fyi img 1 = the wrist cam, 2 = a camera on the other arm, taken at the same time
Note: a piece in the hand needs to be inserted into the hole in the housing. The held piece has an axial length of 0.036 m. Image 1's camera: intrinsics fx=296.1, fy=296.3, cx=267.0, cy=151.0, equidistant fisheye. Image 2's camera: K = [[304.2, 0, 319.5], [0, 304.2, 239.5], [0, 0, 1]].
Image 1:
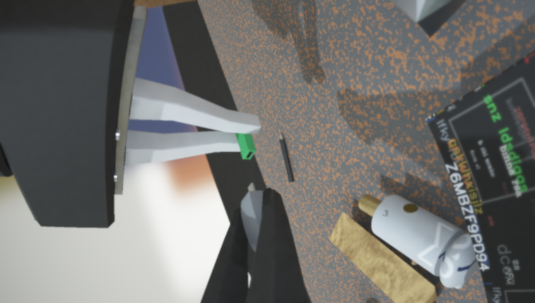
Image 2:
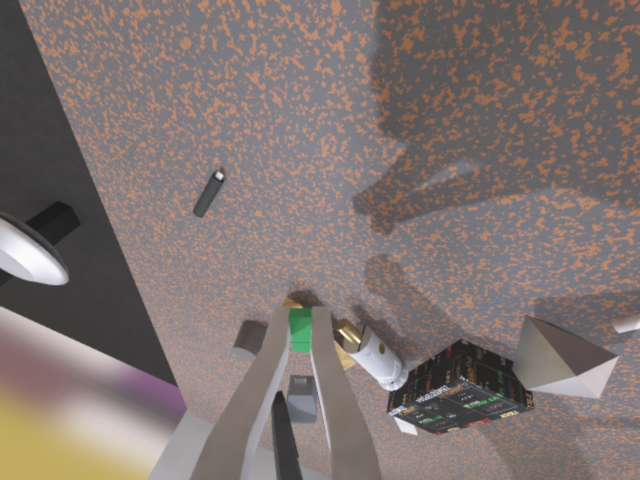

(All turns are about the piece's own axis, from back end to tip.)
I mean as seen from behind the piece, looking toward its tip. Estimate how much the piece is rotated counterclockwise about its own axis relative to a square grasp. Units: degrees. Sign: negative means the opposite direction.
22.8
